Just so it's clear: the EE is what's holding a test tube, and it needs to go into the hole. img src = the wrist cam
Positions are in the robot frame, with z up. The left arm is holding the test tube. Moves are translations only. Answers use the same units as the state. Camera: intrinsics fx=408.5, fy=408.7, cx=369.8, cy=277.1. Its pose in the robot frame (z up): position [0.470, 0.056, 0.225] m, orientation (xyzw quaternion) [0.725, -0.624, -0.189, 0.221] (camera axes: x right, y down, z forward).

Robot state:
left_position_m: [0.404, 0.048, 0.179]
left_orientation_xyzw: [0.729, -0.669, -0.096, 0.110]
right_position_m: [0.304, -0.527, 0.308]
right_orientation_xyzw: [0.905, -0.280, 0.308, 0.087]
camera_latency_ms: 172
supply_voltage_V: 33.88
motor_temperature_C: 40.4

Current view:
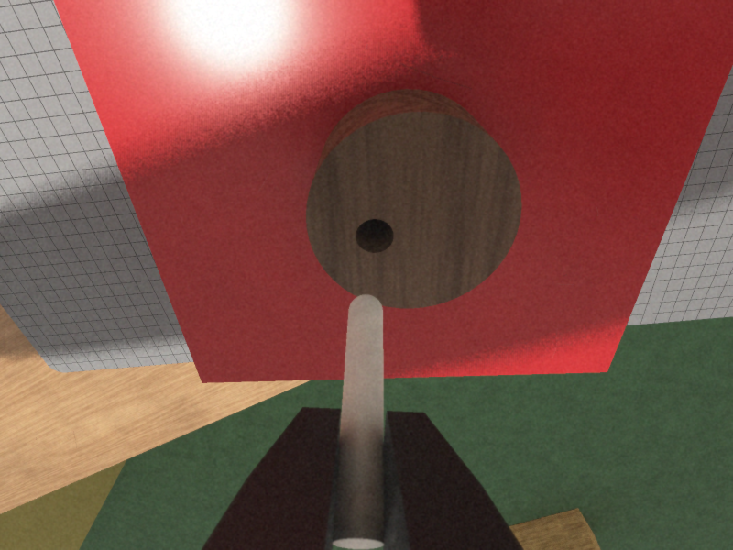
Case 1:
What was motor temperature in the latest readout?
40.4 C

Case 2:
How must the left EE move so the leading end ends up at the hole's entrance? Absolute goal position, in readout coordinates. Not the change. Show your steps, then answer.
Now at [0.404, 0.048, 0.179]
Move by [0.012, 0.000, -0.011]
x: 0.404 + 0.012 = 0.416
y: 0.048 + 0.000 = 0.048
z: 0.179 - 0.011 = 0.168
Final answer: [0.416, 0.048, 0.168]
